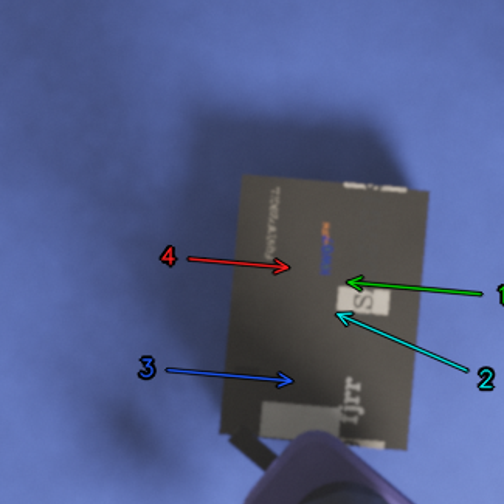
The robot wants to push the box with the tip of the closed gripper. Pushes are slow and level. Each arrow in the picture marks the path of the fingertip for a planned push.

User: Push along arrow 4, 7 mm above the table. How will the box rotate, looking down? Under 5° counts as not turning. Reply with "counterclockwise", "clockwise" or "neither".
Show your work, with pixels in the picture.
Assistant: The push goes from (189, 258) to (287, 267).
In the picture, it goes mostly right.
The center of mass is at (324, 313).
The push's line passes above the center of mass.
Pushing right, above the center of mass, turns it clockwise.
Answer: clockwise
